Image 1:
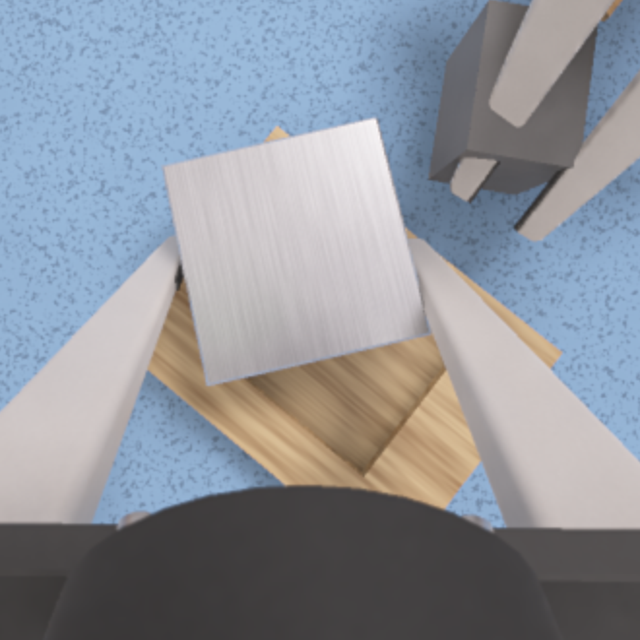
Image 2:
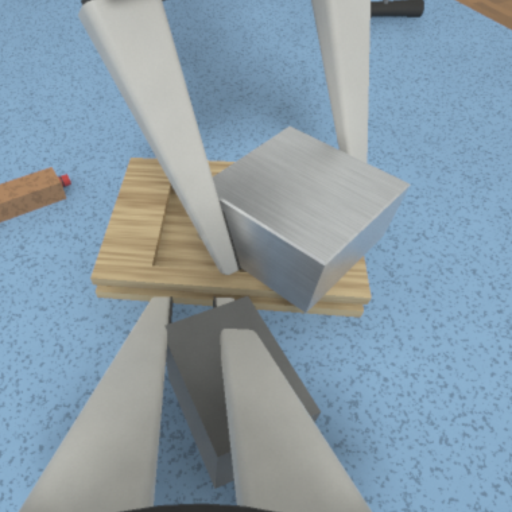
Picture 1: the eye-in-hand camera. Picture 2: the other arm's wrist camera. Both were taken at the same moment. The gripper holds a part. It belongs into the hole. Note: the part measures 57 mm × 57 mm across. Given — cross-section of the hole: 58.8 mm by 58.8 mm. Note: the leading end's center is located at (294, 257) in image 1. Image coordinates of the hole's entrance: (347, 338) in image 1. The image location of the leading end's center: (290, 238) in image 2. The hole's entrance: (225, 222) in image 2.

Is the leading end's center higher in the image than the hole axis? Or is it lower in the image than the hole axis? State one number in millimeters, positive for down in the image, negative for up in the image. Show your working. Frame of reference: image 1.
Leading end at (294, 257), hole at (347, 338)
Gap along the axis ≈ 1.2 mm
Pushed straight in, it lands at (294, 257)
Its miss has a component of 81.2 px up in the image
Scale that way ≈ 3.24 px/mm
Offset = 81.2 / 3.24 = 25.1 mm
Answer: -25.1
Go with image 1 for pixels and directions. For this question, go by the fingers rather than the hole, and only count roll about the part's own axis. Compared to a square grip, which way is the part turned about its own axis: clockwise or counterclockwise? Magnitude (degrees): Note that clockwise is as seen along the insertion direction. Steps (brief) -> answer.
Across its leading end, its midline runs from (206, 277) to (382, 237)
Square in the fingers, that would run from (205, 256) to (385, 258)
So it's rolled about 13° counterclockwise
Answer: 13° counterclockwise
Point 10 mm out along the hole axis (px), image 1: (352, 342)
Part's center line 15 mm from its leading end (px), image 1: (294, 252)
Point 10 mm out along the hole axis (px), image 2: (226, 204)
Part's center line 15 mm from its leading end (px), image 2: (297, 211)
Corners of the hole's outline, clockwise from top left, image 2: (171, 178), (289, 184), (293, 275), (152, 265)
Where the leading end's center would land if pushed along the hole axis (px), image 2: (289, 240)
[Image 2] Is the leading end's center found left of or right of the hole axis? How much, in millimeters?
29.0 mm right
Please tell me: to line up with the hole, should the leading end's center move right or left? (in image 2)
Left
